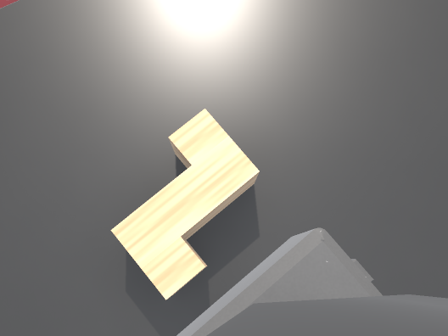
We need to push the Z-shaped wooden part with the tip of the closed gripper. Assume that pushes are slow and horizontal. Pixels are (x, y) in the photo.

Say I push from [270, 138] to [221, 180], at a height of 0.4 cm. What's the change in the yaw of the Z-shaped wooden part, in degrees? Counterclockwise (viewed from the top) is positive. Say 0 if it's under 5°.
0
